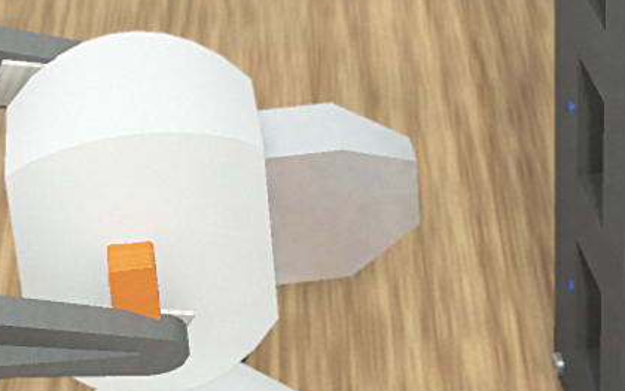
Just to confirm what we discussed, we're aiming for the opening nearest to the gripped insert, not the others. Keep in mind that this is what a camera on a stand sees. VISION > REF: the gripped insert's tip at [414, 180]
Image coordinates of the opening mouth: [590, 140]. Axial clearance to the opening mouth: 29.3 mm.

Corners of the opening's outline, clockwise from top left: [577, 53], [604, 102], [602, 228], [576, 175]
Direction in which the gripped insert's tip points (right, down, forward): [0.99, -0.11, 0.06]
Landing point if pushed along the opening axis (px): [590, 157]
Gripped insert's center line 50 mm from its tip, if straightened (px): [107, 221]

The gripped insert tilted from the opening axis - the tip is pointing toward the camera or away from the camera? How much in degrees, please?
Toward, 2.2°

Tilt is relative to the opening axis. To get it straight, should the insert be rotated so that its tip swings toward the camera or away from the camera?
Away from the camera

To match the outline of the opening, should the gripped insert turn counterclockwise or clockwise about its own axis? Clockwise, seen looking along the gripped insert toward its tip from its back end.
Clockwise

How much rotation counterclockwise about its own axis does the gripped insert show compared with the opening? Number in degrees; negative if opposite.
2.8

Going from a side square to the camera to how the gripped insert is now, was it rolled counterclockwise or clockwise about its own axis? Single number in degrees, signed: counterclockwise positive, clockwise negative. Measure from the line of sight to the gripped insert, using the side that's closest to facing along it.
-31.8

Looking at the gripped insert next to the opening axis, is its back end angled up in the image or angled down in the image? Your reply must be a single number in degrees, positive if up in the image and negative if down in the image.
1.1

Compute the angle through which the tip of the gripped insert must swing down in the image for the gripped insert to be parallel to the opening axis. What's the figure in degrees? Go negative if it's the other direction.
-1.1

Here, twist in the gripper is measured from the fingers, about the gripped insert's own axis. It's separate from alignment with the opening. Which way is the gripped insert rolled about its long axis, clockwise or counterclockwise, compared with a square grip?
Counterclockwise
